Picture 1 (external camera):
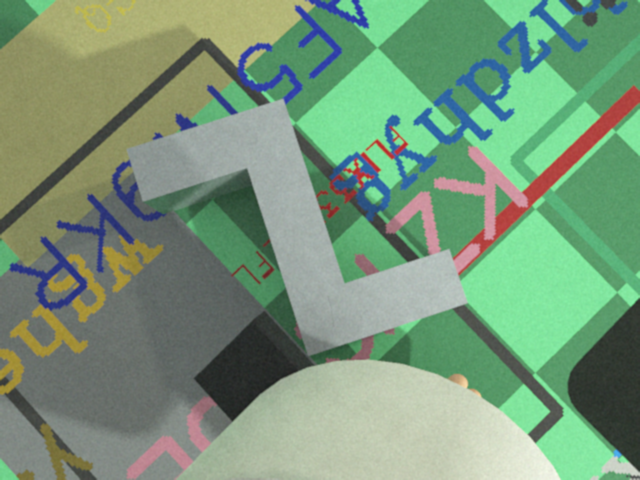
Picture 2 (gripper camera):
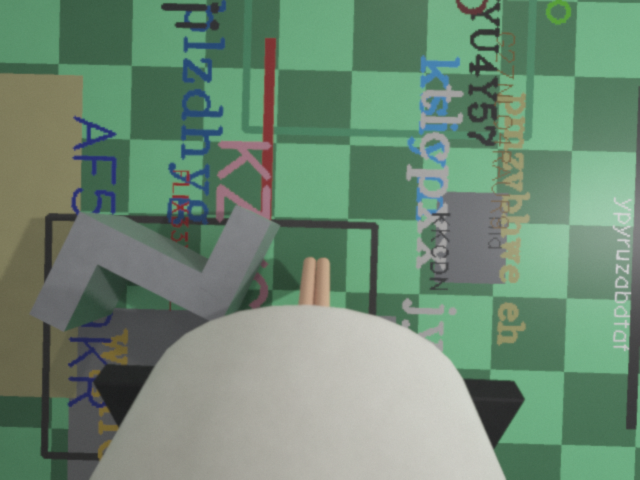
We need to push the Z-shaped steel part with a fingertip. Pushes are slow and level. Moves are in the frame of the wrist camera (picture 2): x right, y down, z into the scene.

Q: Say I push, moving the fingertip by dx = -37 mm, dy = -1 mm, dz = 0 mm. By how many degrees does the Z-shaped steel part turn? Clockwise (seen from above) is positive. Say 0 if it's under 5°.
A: 0

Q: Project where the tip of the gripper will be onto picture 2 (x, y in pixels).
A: (235, 272)

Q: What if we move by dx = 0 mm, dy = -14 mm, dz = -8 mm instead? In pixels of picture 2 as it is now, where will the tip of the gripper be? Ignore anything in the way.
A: (316, 244)

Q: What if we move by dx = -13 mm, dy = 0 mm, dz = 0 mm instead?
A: (288, 273)
